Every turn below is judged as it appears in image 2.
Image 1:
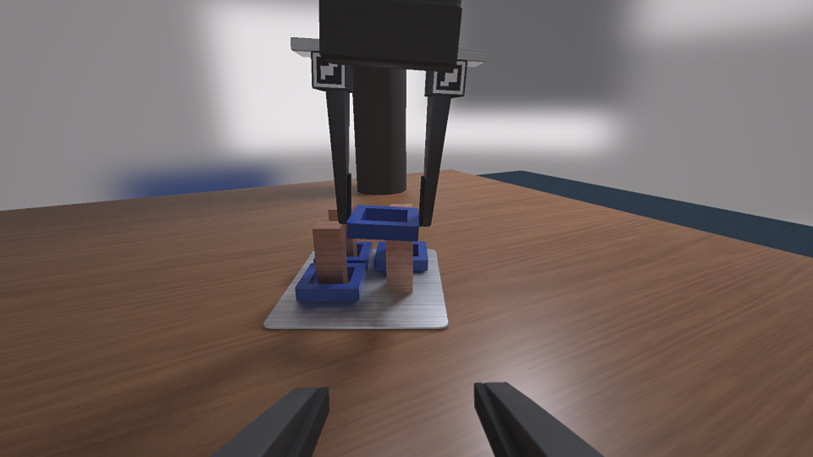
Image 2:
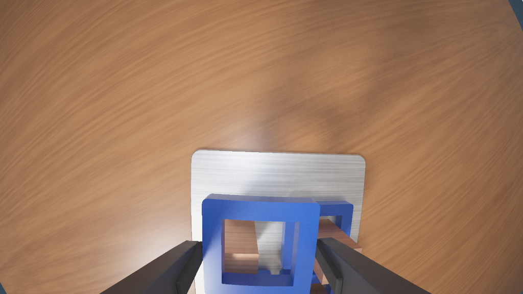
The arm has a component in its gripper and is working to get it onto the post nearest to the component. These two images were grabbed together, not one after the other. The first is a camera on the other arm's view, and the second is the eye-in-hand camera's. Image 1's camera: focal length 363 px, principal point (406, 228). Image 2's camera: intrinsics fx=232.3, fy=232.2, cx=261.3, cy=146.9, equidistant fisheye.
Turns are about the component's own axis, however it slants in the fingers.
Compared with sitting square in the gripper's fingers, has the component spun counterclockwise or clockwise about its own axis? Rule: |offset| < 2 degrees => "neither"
Clockwise
